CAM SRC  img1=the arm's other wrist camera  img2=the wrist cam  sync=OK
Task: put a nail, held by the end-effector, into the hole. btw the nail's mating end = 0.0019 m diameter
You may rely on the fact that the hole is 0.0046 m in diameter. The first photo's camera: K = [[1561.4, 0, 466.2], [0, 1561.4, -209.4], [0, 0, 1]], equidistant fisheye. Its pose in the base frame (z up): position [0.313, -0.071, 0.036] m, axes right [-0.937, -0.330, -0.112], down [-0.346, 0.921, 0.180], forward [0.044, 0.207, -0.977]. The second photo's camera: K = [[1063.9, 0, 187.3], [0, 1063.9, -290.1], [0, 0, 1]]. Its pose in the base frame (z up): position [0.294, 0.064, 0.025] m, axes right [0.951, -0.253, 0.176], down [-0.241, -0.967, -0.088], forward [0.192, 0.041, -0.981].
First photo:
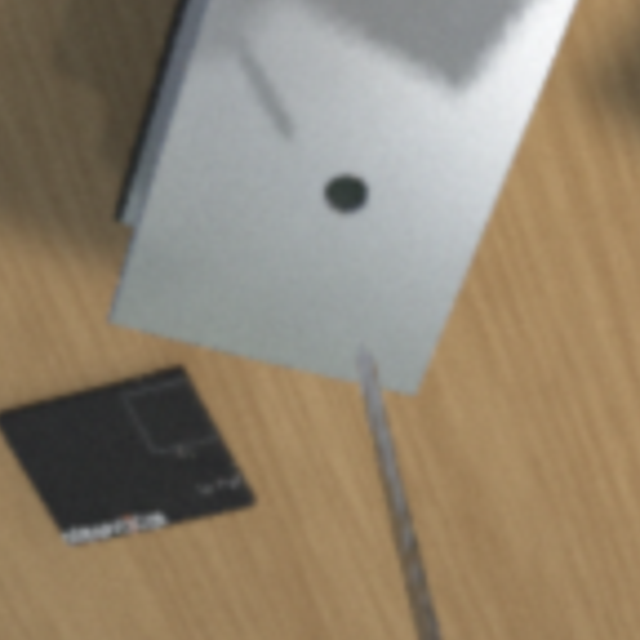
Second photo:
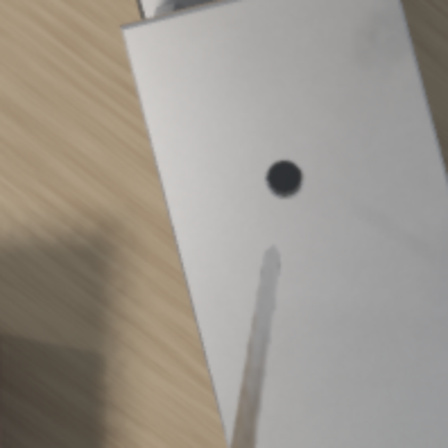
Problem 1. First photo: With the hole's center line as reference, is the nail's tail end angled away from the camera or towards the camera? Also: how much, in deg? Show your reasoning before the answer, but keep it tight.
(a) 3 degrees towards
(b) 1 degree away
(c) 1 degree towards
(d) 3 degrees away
Tip at [361, 345]
30 mm back along its center line: [412, 568]
If it were straight, that would be at [384, 556]
The difference has a component of 15.5 px away from the camera
At about 8.82 px/mm, that's 15.5 / 8.82 = 1.8 mm
Its tail end leans asin(1.8 / 30) = 3° that way, so its tip points towards the camera
So: d

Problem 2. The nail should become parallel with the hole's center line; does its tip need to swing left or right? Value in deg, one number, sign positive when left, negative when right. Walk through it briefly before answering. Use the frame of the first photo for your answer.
Tip at [361, 345]
30 mm back along its center line: [412, 568]
If it were straight, that would be at [384, 556]
The difference has a component of 26.8 px right
At about 12.62 px/mm, that's 26.8 / 12.62 = 2.1 mm
Its tail end leans asin(2.1 / 30) = 4° that way, so its tip points left
So: -4

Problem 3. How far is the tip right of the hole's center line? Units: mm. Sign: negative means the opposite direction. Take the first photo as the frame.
0.0
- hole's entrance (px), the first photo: [345, 195]
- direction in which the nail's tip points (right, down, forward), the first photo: [-0.19, -0.31, 0.93]
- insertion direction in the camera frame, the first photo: [-0.12, -0.26, 0.96]
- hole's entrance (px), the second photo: [284, 179]
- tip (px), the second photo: [274, 245]
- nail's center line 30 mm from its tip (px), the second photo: [247, 418]
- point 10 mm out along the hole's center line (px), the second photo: [287, 213]
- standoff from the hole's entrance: 23.7 mm
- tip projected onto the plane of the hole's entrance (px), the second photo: [270, 159]
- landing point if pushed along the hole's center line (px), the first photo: [348, 220]

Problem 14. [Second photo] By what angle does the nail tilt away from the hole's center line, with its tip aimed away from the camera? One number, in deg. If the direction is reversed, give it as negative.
1

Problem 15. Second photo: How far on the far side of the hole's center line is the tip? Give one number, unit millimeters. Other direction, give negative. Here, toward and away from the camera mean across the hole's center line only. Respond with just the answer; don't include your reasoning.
-2.6

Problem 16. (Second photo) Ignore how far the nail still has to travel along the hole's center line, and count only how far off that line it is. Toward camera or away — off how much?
2.6 mm toward the camera.
